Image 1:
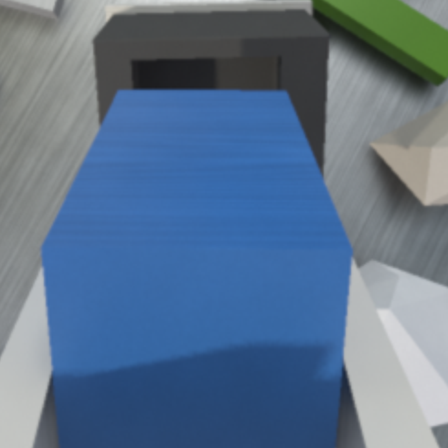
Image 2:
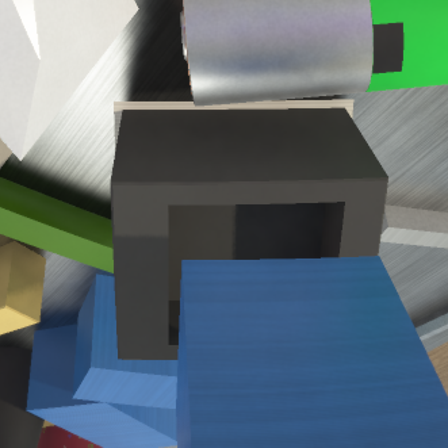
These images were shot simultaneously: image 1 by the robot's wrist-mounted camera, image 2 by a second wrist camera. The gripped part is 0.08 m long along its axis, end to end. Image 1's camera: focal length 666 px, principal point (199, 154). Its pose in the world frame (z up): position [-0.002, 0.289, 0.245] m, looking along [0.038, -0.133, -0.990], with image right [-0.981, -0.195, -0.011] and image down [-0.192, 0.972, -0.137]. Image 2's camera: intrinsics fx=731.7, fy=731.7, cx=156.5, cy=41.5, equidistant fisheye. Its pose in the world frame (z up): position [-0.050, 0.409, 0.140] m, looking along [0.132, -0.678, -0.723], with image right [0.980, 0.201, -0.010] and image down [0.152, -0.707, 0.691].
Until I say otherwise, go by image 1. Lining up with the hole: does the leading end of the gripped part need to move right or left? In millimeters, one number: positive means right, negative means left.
1.7
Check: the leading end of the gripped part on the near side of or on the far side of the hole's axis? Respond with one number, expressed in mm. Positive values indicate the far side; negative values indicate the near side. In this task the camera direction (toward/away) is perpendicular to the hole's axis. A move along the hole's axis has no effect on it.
1.7
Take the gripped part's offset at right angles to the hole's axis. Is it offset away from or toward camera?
Away
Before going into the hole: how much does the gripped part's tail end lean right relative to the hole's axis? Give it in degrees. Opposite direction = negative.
-0.8
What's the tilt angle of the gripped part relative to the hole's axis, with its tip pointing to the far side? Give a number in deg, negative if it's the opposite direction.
0.0
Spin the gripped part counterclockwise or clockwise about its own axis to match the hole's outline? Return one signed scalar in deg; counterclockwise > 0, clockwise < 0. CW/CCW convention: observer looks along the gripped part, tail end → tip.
1.4
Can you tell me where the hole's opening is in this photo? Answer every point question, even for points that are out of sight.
(207, 129)
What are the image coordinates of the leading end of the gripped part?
(202, 168)
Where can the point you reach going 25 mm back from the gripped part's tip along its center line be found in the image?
(201, 211)
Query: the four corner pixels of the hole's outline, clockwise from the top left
(130, 59), (281, 56), (278, 194), (139, 197)
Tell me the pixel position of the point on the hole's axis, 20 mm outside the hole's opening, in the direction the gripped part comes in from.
(208, 154)
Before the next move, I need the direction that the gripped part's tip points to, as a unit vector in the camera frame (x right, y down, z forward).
[0.01, -0.35, 0.94]
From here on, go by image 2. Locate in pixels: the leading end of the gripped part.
(273, 337)
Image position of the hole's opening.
(253, 278)
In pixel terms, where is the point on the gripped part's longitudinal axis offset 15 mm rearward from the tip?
(283, 383)
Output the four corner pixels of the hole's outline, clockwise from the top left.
(168, 205), (345, 201), (328, 340), (168, 344)
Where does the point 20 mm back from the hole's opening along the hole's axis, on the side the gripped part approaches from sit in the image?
(262, 327)
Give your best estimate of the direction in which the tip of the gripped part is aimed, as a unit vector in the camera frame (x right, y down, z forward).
[0.00, -0.27, 0.96]
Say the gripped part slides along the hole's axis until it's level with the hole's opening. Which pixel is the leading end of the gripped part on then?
(260, 272)
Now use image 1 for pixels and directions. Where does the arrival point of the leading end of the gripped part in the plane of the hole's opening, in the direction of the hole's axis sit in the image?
(201, 135)
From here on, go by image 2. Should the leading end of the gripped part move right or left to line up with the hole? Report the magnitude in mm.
2.0 mm left
